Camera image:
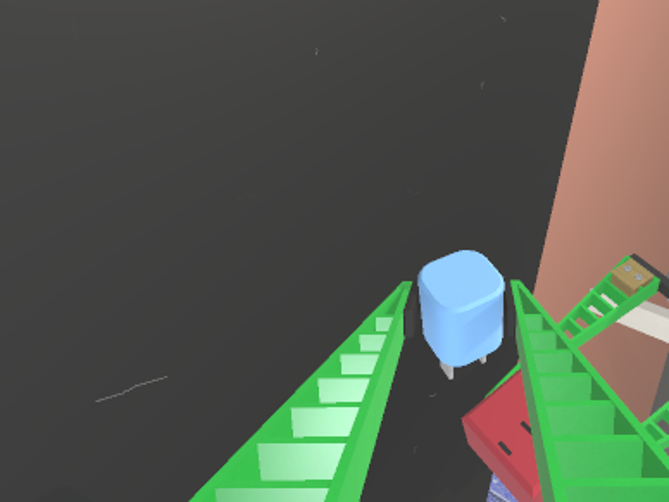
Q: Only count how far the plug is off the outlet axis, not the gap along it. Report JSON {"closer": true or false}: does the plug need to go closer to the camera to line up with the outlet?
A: {"closer": true}
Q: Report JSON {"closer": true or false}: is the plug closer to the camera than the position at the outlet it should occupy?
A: {"closer": false}
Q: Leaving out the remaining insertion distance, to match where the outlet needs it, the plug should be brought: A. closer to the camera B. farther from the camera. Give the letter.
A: A
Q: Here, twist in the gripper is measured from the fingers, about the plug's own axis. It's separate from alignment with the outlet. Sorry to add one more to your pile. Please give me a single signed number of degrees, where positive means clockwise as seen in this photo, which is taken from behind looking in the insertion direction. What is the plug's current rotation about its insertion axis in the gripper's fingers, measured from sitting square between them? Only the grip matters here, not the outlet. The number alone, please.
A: -30
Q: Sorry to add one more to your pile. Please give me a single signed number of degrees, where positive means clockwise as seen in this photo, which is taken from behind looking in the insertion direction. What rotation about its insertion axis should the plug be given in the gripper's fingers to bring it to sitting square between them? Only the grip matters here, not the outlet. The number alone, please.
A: 30
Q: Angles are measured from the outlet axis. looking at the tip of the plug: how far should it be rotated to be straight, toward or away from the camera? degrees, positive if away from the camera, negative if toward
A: +5°
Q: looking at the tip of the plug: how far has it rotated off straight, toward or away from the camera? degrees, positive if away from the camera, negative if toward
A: -5°
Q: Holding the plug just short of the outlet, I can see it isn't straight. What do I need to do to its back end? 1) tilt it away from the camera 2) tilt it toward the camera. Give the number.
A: 2
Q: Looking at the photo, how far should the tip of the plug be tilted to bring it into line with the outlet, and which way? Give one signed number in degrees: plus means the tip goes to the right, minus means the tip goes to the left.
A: 6°
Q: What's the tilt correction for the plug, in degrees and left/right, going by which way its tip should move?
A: 6° right
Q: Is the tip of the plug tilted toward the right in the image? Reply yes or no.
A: no
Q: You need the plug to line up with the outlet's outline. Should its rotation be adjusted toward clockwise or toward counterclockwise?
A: It should be adjusted toward counterclockwise.
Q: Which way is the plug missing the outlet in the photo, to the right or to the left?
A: It's missing it to the left.
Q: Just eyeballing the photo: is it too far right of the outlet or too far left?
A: It's too far left.
